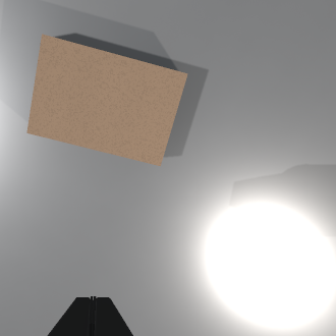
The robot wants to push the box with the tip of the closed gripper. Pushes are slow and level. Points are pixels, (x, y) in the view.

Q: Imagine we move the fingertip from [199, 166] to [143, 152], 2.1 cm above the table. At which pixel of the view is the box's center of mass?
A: [105, 102]

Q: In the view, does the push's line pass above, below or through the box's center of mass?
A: Below it

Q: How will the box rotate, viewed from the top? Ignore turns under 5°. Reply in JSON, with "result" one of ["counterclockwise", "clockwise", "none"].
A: {"result": "clockwise"}
